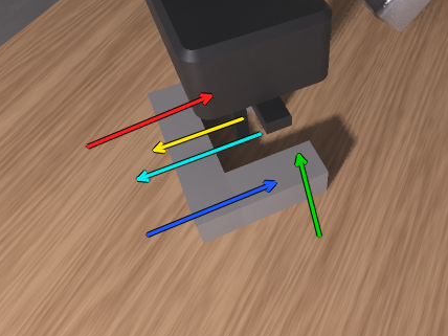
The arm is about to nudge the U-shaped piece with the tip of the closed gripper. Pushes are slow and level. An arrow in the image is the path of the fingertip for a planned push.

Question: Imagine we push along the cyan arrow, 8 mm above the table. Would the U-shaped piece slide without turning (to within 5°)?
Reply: Yes
